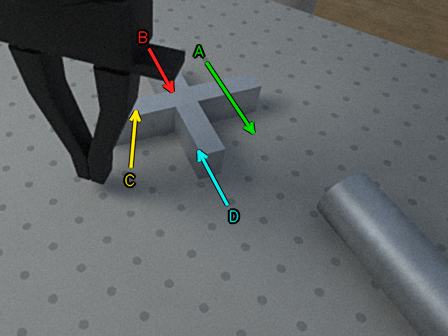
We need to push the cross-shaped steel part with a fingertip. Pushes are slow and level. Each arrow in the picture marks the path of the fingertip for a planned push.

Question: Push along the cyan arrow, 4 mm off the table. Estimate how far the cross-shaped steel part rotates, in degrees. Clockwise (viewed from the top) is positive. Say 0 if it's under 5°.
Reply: 0

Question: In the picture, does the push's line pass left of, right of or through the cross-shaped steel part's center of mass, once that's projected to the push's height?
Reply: Through it

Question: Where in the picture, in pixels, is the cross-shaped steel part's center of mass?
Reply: (181, 109)

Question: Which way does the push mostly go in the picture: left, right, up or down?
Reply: up

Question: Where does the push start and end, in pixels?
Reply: From (227, 204) to (198, 151)
